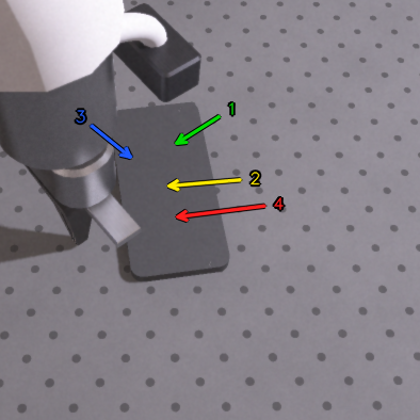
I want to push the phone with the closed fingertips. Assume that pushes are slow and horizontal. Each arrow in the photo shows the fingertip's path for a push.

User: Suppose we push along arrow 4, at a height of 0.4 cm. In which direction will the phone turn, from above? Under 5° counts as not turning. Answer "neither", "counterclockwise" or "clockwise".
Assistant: clockwise
